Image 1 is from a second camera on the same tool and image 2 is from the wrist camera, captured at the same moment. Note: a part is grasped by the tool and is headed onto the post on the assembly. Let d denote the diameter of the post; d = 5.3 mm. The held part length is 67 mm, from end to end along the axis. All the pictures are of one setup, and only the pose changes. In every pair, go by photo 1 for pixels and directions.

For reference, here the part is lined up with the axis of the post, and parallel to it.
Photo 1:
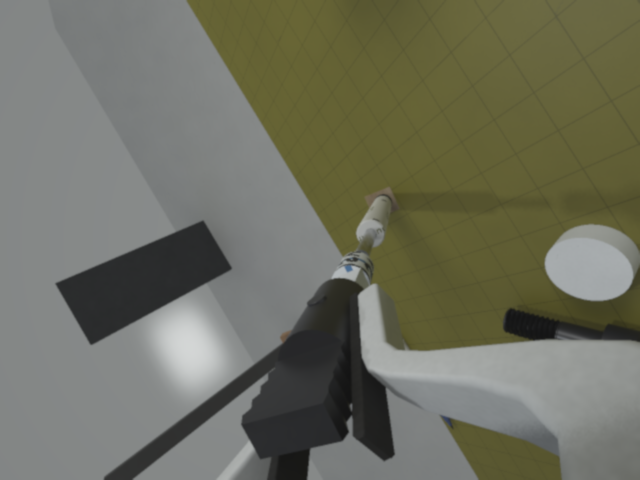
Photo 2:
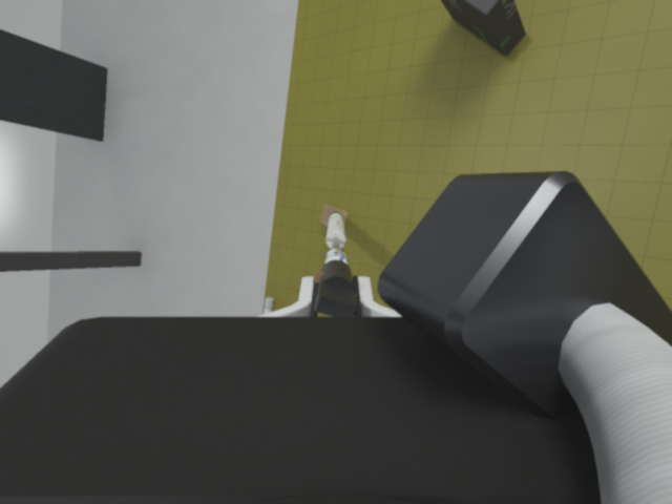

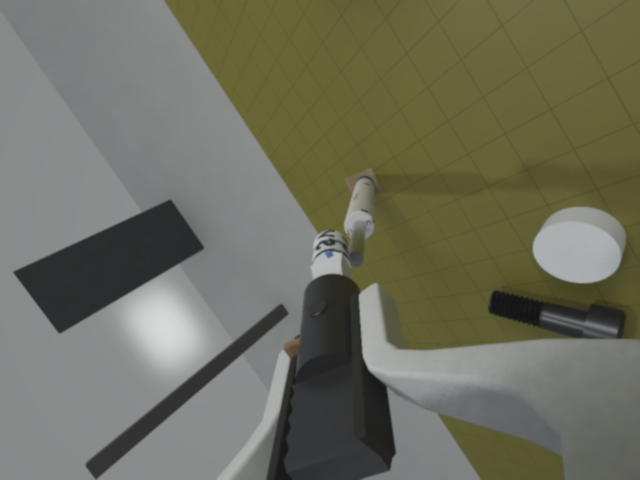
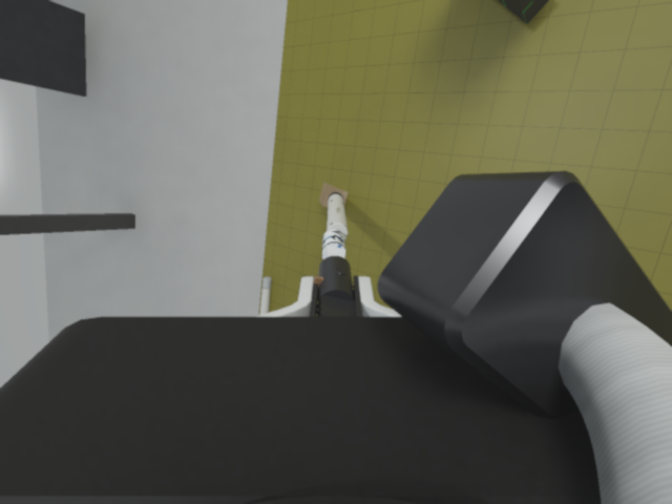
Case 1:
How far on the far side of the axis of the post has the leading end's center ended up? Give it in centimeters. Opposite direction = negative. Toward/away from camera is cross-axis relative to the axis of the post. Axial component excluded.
-0.3

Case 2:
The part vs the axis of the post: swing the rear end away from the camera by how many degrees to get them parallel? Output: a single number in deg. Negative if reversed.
-5
